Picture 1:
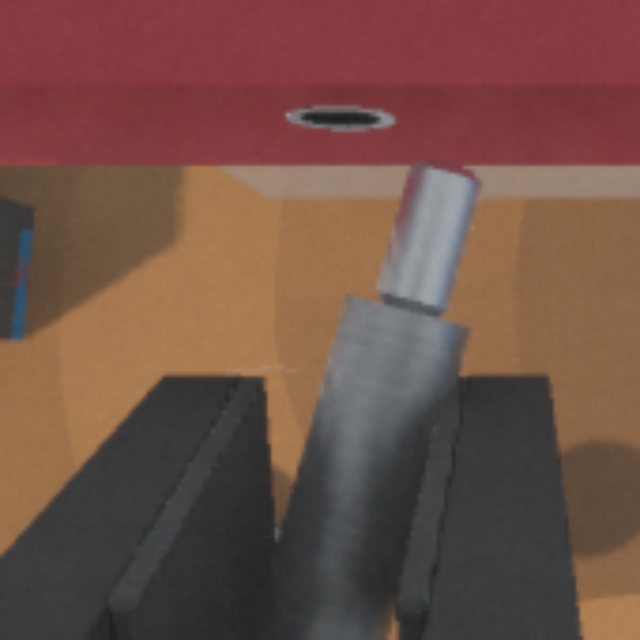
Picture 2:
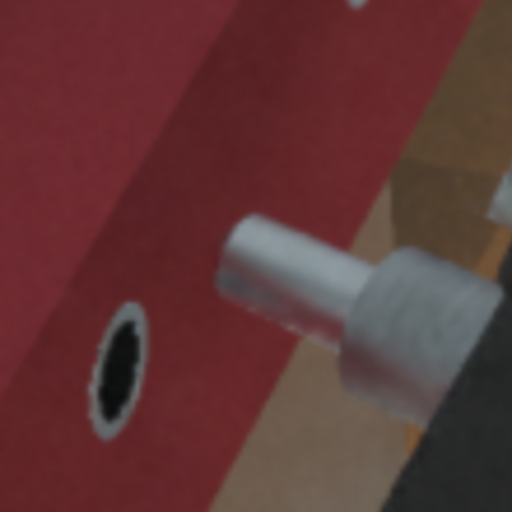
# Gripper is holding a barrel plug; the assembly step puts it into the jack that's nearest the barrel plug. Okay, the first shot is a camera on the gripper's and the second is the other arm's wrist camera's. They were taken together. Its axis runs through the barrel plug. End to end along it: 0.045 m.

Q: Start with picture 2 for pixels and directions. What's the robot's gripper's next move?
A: Swing the barrel plug's back end 11 degrees up in the image and 10 degrees away from the camera, pivoting on its tip. Shift the barrel plug 8.3 mm down in the image and 3.7 mm towards the camera. Then guide it straight in.
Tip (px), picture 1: (449, 165)
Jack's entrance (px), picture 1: (340, 118)
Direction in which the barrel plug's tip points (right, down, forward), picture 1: [0.25, -0.96, 0.10]
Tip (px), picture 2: (233, 252)
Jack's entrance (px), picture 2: (119, 371)
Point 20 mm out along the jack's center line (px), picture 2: (437, 443)
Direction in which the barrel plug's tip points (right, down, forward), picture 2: [-0.82, -0.43, 0.39]
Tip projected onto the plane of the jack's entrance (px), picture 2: (168, 238)
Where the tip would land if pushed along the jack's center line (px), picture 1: (450, 109)
